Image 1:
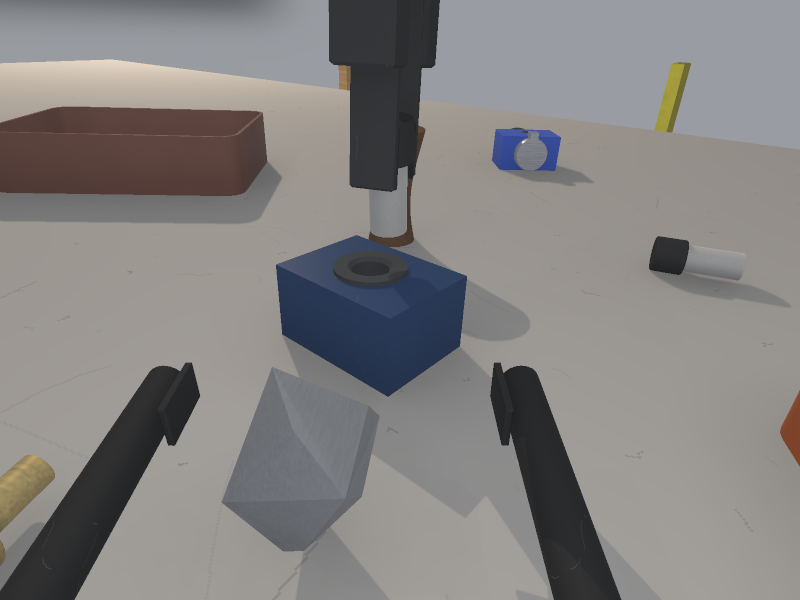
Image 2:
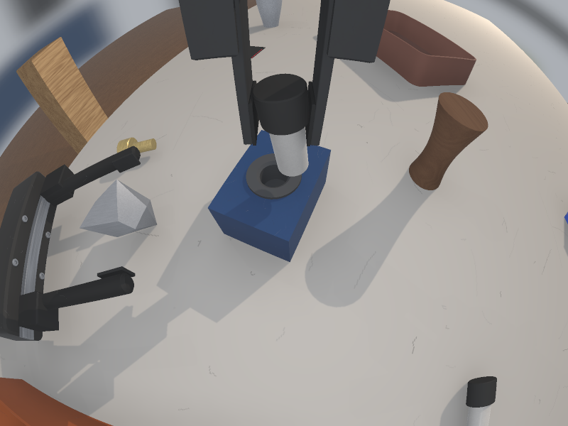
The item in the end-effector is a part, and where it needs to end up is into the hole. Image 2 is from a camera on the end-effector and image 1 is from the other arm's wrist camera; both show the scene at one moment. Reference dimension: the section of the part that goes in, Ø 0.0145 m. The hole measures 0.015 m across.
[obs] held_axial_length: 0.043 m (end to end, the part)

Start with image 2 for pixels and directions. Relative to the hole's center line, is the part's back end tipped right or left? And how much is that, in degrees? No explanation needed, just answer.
Left, 6 deg
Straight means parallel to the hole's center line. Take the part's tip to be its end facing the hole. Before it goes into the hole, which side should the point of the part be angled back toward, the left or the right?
It should be angled back toward the left.
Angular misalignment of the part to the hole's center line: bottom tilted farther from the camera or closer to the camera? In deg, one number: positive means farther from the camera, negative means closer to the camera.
0
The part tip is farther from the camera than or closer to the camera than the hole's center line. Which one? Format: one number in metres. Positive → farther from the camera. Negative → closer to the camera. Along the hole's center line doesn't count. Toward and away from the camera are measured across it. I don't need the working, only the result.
-0.0043
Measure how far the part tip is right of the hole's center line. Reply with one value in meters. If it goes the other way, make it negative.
0.0099
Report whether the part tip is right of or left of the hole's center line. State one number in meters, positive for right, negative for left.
0.0099
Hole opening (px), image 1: (370, 265)
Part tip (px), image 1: (388, 229)
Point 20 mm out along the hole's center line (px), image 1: (370, 216)
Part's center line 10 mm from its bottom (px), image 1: (388, 205)
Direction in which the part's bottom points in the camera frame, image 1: [0.00, 0.83, 0.56]
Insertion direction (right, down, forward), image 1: [-0.03, 0.88, 0.48]
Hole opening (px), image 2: (273, 173)
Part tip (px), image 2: (293, 164)
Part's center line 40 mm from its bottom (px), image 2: (280, 92)
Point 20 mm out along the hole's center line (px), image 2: (270, 147)
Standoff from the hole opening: 0.0120 m
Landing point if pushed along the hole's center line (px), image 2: (293, 179)
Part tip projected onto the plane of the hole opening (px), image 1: (387, 257)
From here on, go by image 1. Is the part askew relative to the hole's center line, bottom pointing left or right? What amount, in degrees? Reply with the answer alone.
Right, 2 deg
